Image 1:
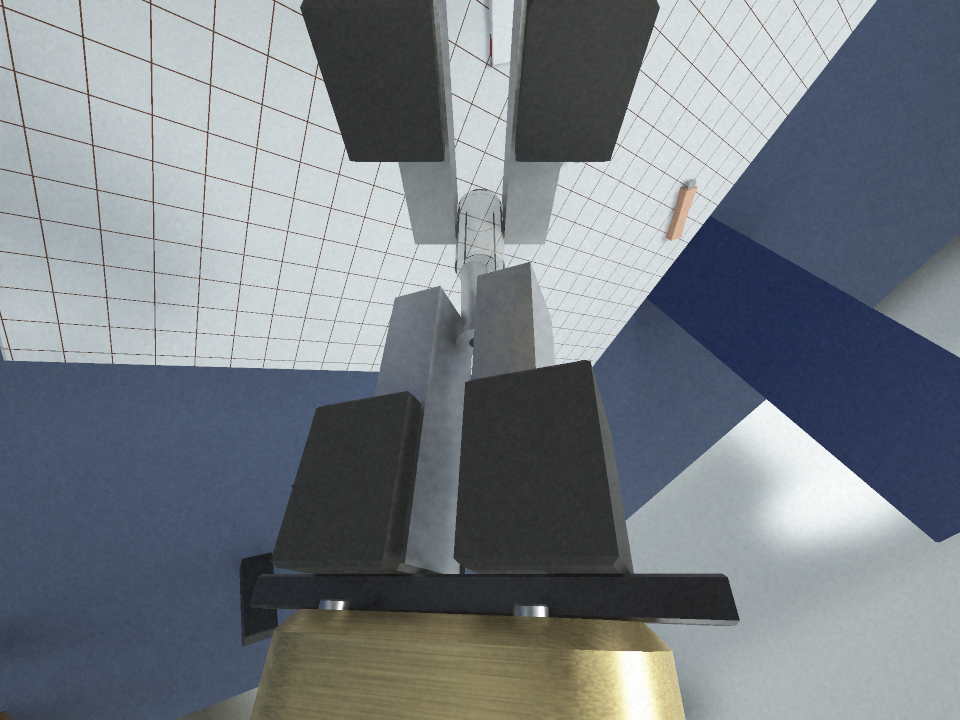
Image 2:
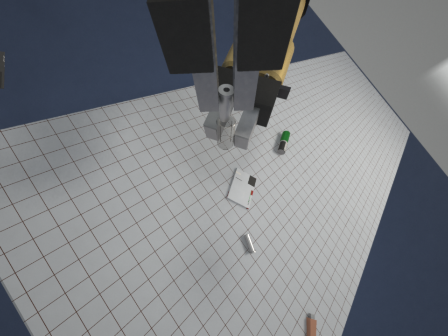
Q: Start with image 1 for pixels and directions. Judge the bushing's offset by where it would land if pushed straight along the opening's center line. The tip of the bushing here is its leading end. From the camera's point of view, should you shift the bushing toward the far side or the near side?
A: The far side

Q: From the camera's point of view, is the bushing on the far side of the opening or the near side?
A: The near side

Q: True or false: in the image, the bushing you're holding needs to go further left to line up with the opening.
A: False

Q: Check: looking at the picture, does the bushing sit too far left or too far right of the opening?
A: Too far left

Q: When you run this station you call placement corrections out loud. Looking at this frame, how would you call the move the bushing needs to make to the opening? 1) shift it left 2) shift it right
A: 2
